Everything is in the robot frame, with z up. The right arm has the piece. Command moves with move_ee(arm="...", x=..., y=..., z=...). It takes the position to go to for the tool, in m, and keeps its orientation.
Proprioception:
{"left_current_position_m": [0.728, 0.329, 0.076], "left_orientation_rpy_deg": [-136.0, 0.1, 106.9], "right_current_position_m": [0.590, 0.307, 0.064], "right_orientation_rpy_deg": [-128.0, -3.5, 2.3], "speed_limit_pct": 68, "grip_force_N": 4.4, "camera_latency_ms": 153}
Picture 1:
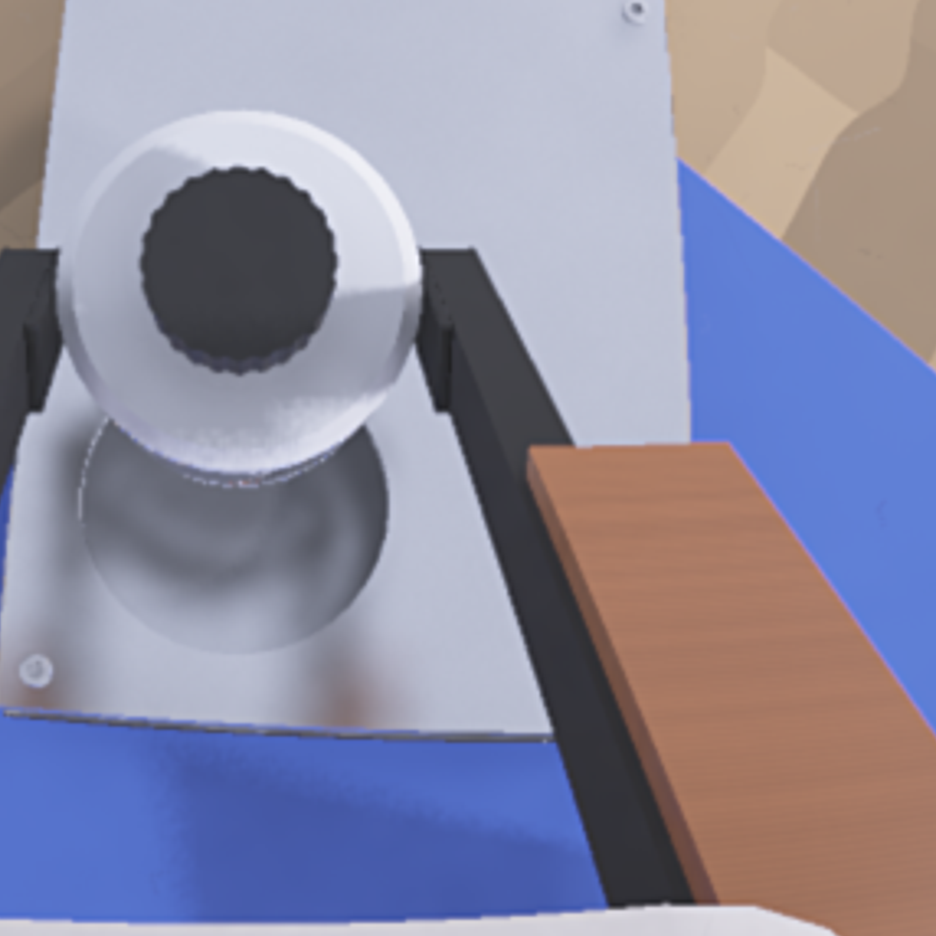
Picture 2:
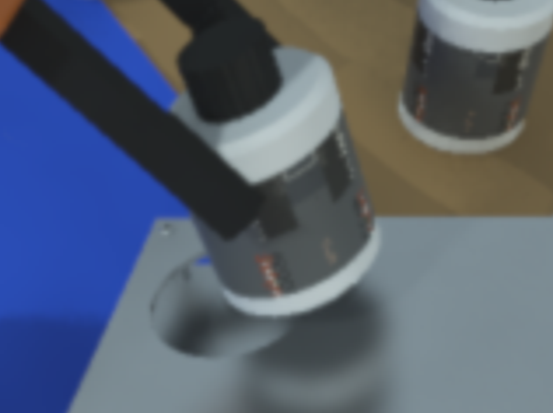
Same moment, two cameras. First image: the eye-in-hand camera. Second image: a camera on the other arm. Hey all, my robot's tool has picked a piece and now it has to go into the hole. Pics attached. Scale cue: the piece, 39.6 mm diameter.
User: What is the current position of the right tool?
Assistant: [0.590, 0.307, 0.064]

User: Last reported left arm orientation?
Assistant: [-136.0, 0.1, 106.9]
